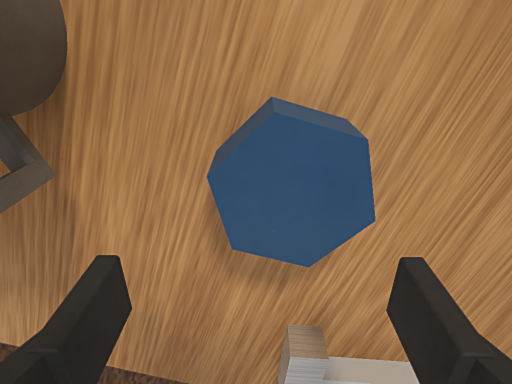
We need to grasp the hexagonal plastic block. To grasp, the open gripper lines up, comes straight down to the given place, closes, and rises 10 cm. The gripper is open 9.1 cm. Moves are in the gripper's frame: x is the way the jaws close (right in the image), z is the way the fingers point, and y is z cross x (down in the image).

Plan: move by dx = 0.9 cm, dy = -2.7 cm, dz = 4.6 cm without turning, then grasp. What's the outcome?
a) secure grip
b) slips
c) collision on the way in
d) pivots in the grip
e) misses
a

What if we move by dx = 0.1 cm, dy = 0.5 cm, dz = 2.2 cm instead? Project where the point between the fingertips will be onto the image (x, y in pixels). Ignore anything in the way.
(260, 256)

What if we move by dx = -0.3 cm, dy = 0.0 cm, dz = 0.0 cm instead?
(251, 284)

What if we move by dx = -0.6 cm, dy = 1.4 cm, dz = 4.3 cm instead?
(247, 243)
